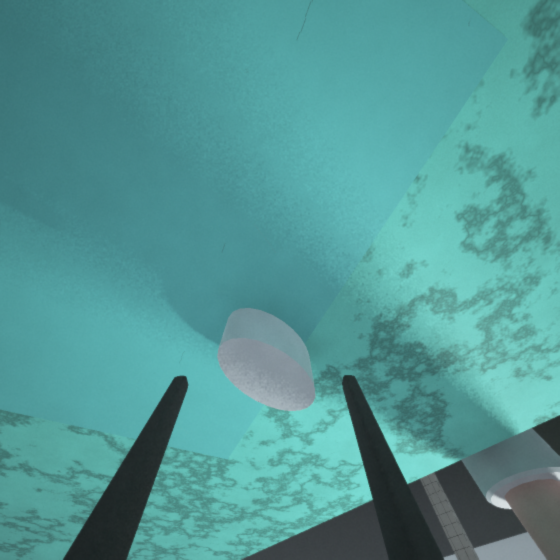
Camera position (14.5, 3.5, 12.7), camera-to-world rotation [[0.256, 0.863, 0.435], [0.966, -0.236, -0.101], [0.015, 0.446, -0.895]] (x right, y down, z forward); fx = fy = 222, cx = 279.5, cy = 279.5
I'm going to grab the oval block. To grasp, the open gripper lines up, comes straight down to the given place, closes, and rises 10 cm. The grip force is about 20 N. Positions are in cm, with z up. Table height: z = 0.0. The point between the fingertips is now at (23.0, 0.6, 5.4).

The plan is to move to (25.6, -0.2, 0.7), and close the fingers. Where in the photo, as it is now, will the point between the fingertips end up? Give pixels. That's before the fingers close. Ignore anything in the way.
(267, 351)

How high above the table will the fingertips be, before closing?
0.7 cm

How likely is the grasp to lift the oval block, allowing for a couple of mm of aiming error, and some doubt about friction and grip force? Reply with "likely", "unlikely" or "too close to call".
likely
